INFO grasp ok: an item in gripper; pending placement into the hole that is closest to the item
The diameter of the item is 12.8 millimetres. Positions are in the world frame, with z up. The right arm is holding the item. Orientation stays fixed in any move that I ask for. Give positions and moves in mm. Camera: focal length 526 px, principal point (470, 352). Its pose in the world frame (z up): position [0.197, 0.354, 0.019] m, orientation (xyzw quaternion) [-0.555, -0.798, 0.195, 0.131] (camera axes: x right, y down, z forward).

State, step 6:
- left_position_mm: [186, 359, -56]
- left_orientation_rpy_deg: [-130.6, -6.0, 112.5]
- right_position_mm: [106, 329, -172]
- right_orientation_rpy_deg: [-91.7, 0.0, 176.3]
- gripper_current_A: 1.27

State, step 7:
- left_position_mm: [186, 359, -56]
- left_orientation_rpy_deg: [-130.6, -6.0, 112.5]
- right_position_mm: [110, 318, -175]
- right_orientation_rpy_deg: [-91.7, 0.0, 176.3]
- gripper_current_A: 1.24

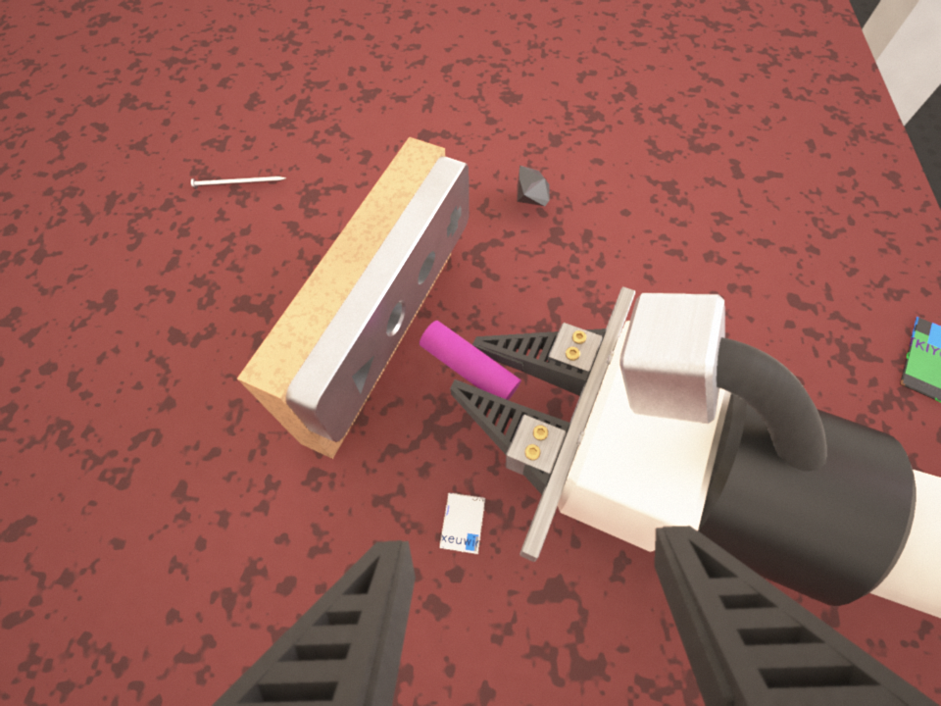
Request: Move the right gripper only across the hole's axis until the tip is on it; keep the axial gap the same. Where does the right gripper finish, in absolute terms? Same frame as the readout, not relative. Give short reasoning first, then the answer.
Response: Now at [110, 318, -175]
Move by [3, 0, 9]
x: 110 + 3 = 113
y: 318 + 0 = 318
z: -175 + 9 = -166
=> [113, 318, -166]
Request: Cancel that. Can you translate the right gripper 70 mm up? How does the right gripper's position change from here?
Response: [0, 0, 70]
